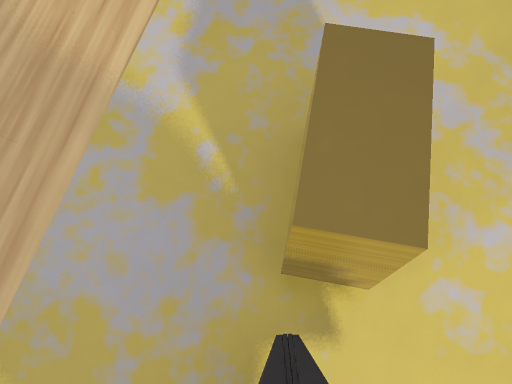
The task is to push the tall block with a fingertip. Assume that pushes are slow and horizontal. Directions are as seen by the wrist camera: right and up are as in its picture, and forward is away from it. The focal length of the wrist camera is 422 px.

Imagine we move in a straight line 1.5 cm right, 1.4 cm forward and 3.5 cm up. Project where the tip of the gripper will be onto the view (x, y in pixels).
(324, 234)

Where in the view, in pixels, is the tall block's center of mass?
(349, 169)

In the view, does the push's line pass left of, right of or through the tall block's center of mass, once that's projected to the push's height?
Through it

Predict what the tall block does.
It slides along with almost no turn.

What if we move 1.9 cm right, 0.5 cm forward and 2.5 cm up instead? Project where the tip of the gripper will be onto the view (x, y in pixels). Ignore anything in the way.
(339, 266)
